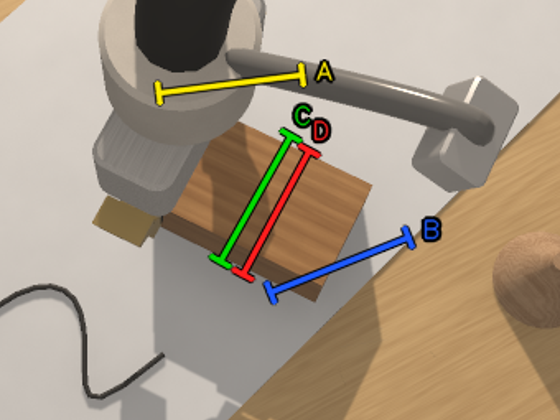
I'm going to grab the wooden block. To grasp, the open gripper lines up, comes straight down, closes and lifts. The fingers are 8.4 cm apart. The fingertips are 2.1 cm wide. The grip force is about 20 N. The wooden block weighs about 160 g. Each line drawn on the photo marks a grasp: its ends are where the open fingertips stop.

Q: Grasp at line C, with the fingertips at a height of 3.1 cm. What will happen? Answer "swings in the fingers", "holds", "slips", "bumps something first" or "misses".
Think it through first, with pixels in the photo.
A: Open fingertips: (220, 261) and (290, 135)
Way in: clear.
The fingers overlap it by 0.8 cm from their tips.
Width at the pads: 6.4 cm
Once gripped, the pads press on it head-on.
Weight: about 160 g
Center of mass: (260, 204), 0.3 cm horizontally from the middle of where it's gripped
The pads can hold that.
Answer: holds
